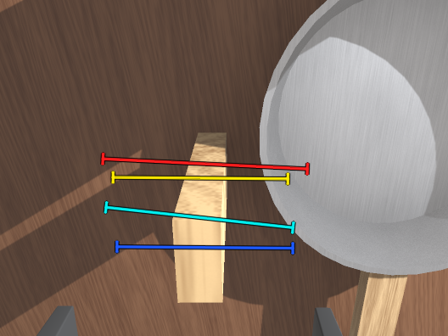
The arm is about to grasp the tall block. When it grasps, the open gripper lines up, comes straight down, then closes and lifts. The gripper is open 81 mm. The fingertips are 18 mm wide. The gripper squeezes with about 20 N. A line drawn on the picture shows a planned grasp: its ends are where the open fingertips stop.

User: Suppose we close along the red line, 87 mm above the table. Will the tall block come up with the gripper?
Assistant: No.
